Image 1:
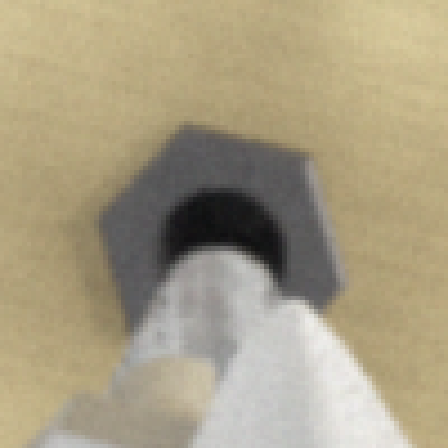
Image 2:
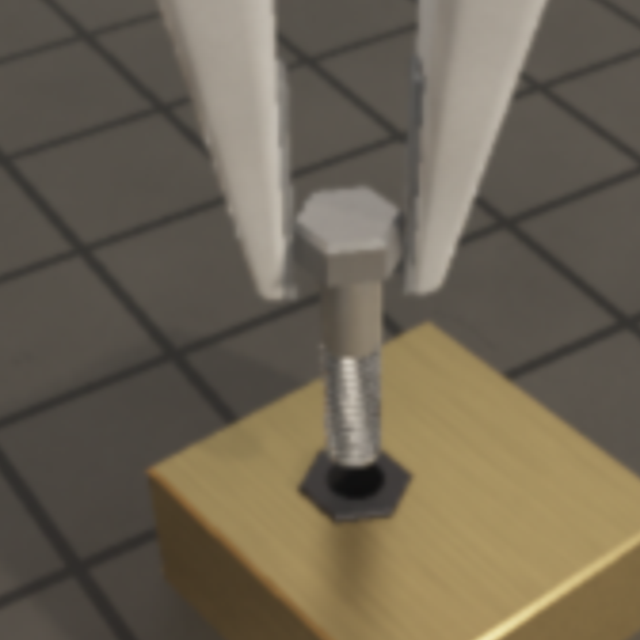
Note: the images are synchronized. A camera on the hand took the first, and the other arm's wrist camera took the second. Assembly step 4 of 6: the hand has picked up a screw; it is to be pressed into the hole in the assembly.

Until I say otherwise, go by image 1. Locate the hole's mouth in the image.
[220, 254]

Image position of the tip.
[218, 313]

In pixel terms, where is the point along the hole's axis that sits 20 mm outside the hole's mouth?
[184, 358]

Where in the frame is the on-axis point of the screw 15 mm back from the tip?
[185, 404]

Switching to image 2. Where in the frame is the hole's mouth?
[355, 478]

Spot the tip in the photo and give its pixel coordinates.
[352, 448]

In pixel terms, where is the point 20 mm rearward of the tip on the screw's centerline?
[350, 335]

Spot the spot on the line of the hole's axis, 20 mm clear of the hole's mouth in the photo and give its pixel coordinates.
[355, 373]

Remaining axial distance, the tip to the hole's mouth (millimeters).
7.6 mm

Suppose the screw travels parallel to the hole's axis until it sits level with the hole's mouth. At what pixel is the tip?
[352, 486]

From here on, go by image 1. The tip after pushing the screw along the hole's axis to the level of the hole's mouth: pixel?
[230, 276]

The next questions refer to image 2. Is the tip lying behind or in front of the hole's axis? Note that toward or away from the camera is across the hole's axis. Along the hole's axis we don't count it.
in front

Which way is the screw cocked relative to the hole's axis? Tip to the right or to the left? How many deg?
1° right

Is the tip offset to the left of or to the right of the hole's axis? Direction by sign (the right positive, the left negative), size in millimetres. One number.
-0.4

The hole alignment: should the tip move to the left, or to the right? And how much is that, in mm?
0.4 mm right

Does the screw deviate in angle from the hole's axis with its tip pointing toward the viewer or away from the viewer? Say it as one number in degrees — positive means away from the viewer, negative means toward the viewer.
0
